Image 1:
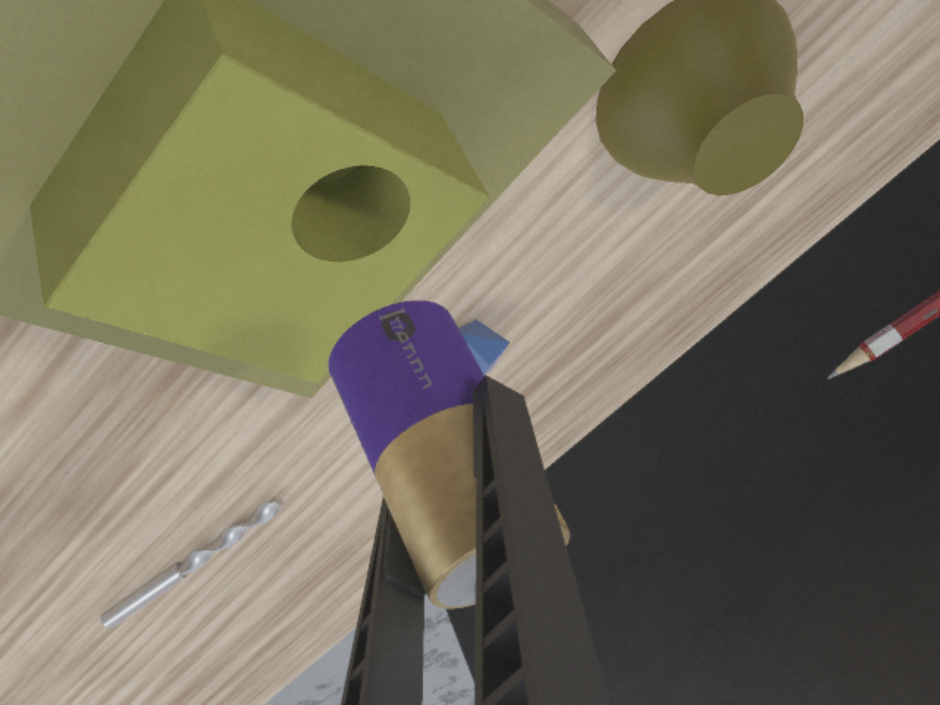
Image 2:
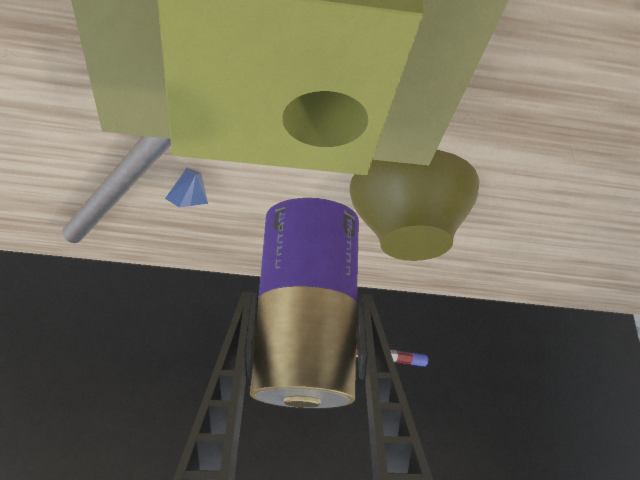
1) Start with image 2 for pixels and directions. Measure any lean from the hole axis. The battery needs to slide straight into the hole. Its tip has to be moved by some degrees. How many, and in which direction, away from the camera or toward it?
5 degrees, away from the camera.
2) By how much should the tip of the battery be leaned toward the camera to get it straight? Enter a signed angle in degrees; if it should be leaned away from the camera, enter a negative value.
-5°
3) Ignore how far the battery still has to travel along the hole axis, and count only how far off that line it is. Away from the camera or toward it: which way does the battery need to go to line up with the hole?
away
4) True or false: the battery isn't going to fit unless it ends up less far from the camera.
False
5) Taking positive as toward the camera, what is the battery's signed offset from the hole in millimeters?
+1.7 mm
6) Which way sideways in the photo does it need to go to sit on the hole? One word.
right
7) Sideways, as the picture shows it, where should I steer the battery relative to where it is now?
Further right
